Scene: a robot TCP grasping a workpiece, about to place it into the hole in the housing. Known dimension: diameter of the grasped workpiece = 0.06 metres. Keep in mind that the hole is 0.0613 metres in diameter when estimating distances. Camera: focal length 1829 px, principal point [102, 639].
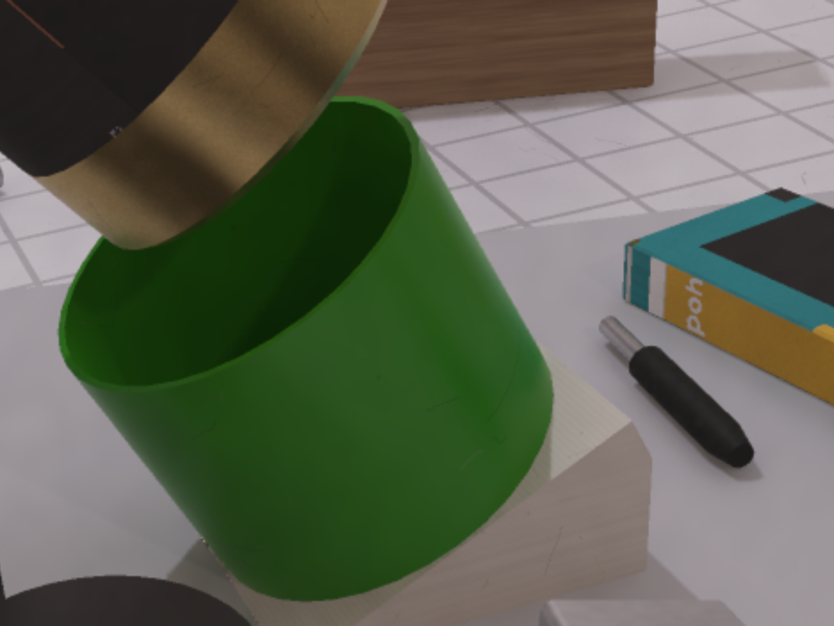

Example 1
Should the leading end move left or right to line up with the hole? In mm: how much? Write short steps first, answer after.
Leading end at [251, 88], hole at [230, 239]
Gap along the axis ≈ 18.6 mm
Pushed straight in, it lands at [310, 183]
Its miss has a component of 97.4 px right
Scale that way ≈ 6.65 px/mm
Offset = 97.4 / 6.65 = 14.6 mm
Answer: left, 14.6 mm

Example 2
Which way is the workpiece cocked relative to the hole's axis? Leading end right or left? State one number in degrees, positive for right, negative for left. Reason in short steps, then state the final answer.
Leading end at [251, 88]
10 mm back along its center line: [202, 44]
If it were straight, that would be at [217, 34]
The difference has a component of 17.9 px left
At about 7.13 px/mm, that's 17.9 / 7.13 = 2.5 mm
Its tail end leans asin(2.5 / 10) = 14° that way, so its leading end points right
Answer: 14

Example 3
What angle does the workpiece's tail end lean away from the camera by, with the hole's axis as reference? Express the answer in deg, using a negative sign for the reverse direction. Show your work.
If it were straight, the workpiece would be seen about 64° from end-on
It's seen about 71° from end-on
Its tail end leans 71 - 64 = 7° away from the camera, so its leading end points towards the camera
Answer: 7
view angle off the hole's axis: 61°
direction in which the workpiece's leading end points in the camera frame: [0.74, 0.51, 0.44]
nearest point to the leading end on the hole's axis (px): [168, 147]
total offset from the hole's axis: 14.7 mm
